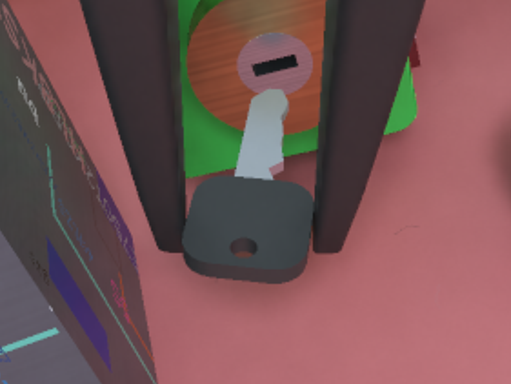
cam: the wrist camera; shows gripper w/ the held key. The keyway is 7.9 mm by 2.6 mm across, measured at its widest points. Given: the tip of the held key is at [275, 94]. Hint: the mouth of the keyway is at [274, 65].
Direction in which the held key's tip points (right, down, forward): [0.15, -0.74, 0.65]
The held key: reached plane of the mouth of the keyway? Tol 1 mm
No
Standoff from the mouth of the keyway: 8.4 mm
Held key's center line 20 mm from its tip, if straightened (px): [276, 170]
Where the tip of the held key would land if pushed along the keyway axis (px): [275, 65]
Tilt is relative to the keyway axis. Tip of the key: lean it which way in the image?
Left
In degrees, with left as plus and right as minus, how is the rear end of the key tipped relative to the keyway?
+7°
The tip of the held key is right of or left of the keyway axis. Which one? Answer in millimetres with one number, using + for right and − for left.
+0.1
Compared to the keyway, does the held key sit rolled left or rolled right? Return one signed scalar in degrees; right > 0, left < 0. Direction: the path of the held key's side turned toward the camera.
+17
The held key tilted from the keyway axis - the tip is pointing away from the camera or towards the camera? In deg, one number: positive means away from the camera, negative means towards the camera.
-2
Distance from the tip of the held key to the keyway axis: 0.1 mm
